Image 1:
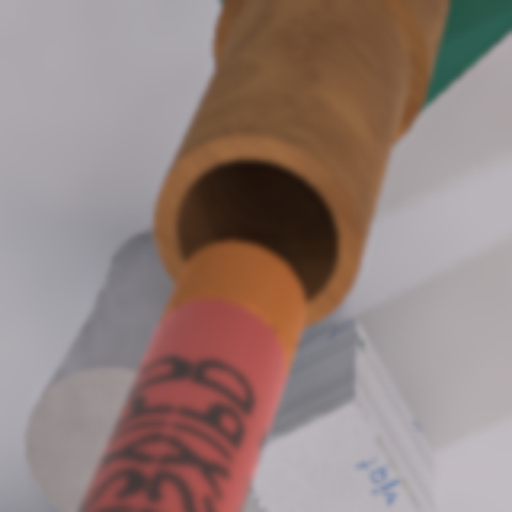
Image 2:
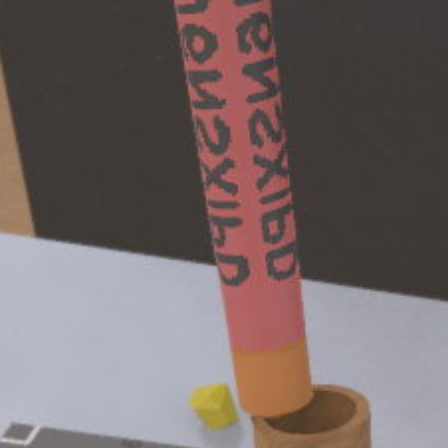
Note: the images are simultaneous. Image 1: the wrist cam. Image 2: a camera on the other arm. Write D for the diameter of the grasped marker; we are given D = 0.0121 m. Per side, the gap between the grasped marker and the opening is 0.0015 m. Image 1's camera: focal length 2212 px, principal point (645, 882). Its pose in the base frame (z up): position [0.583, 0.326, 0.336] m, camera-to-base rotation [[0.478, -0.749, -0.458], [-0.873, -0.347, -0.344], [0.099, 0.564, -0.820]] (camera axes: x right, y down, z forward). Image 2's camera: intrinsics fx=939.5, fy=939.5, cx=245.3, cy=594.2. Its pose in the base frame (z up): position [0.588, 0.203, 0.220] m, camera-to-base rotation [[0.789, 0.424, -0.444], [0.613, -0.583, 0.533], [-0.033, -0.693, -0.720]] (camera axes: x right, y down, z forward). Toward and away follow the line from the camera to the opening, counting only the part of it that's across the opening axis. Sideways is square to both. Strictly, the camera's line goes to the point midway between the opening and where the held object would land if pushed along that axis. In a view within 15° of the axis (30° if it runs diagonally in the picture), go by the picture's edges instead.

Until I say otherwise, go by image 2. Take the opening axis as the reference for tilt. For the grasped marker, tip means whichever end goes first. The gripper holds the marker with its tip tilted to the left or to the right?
The tip is tilted to the right.

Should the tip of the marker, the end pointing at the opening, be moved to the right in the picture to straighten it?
No

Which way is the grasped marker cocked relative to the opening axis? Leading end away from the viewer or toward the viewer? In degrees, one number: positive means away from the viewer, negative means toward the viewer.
-2

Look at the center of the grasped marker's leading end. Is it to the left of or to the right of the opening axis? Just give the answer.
left

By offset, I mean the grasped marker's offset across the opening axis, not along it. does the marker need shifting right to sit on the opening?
yes

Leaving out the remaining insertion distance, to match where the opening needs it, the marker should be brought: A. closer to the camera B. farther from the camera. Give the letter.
A

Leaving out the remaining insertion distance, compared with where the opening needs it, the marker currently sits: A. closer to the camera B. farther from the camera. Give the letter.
B
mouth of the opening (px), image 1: (258, 237)
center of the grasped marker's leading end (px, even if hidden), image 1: (243, 297)
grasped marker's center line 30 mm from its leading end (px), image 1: (179, 467)
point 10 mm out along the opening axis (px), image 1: (241, 285)
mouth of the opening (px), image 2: (310, 411)
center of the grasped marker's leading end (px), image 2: (276, 404)
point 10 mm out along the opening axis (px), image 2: (305, 353)
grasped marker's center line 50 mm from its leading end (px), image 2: (230, 60)
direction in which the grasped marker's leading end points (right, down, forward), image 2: [0.14, 0.79, 0.59]
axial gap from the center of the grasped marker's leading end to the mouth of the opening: 0.4 mm
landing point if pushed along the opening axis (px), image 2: (276, 406)
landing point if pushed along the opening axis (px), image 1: (243, 295)
